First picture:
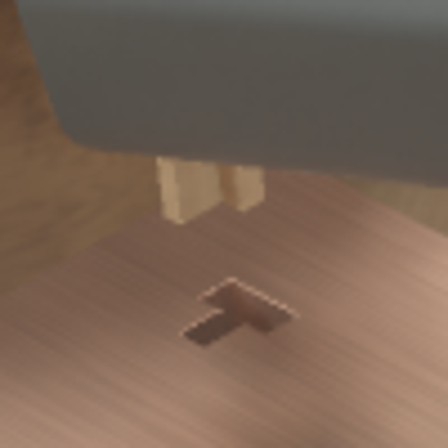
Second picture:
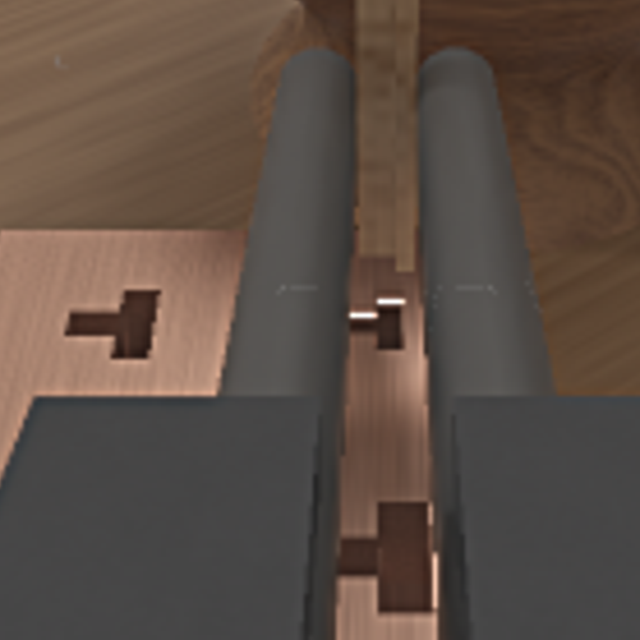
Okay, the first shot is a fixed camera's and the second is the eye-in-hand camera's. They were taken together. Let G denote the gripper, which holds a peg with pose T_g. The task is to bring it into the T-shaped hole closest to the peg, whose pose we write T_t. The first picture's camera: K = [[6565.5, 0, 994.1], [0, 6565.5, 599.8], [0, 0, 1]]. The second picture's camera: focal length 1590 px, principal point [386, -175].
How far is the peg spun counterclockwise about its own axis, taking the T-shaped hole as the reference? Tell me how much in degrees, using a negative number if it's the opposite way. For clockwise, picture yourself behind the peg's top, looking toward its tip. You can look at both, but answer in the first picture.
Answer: 0
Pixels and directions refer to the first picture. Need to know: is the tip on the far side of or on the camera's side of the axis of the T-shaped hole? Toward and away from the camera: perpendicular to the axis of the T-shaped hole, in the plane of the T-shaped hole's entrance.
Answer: Far side
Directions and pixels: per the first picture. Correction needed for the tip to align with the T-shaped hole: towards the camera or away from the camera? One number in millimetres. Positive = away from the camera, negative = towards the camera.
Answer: -4.1
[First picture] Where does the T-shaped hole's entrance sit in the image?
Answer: [228, 318]
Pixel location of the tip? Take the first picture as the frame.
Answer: [204, 202]
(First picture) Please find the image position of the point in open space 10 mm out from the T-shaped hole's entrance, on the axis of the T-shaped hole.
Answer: [216, 222]
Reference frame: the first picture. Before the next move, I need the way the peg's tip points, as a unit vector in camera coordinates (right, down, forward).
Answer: [0.03, 0.79, 0.61]
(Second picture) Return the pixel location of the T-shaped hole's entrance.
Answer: [372, 323]
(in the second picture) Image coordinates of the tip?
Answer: [386, 250]
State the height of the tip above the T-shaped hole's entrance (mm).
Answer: 9.4 mm
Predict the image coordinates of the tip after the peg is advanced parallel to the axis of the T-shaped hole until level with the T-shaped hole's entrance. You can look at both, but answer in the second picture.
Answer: [386, 302]
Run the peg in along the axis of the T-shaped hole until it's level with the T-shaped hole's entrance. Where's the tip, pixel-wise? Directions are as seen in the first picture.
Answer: [215, 292]
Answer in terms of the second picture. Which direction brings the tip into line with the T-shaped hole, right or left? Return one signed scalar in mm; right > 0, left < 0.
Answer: -1.9
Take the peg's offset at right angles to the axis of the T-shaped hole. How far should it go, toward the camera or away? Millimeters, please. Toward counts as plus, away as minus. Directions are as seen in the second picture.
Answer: +3.7 mm
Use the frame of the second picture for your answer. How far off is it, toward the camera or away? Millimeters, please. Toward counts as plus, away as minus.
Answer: -3.7 mm
